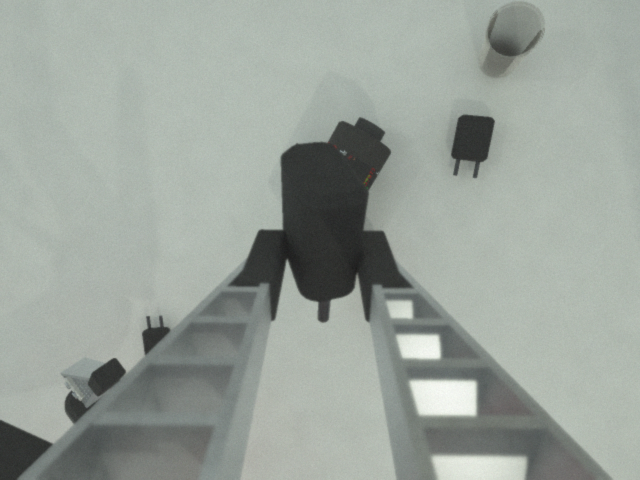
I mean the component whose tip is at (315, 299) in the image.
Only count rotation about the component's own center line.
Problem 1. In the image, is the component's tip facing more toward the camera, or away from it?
away
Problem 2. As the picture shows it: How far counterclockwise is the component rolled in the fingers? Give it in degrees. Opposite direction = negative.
17.8
